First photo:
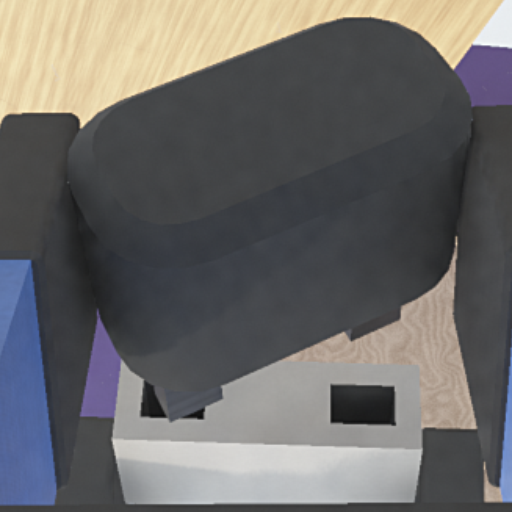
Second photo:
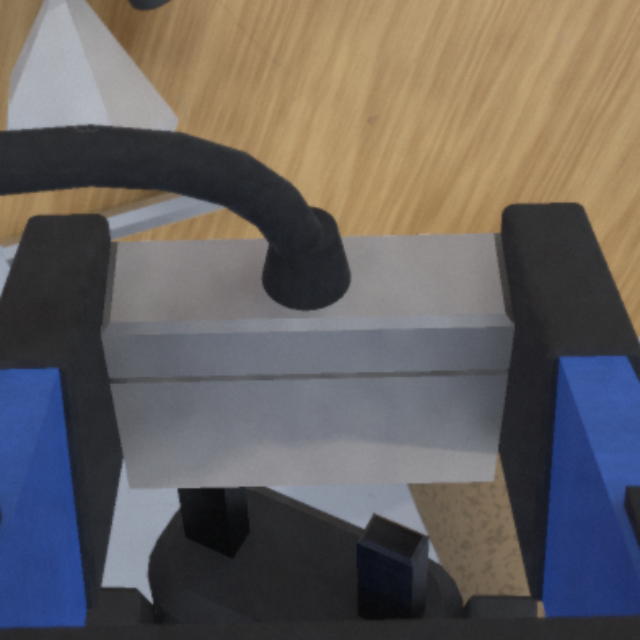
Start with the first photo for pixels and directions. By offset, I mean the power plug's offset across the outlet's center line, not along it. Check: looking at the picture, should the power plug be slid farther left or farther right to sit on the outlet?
Farther left
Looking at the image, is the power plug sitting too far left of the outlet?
No
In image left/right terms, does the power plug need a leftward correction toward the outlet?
Yes
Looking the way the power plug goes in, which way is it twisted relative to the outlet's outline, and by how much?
Counterclockwise, 29°
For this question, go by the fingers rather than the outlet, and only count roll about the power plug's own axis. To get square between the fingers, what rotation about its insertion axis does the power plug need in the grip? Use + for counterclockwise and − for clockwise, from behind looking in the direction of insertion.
-26°
